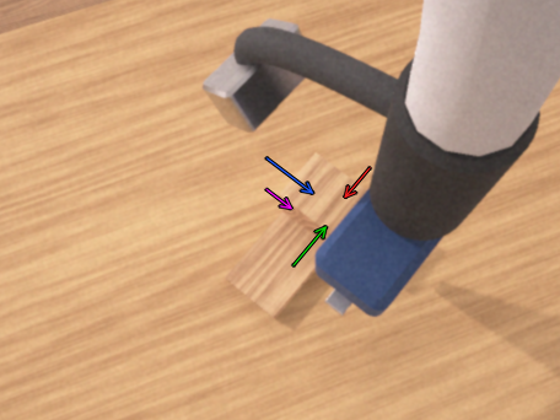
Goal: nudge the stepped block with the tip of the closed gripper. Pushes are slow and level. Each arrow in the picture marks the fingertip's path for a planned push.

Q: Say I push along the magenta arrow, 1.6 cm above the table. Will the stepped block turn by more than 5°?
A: No.
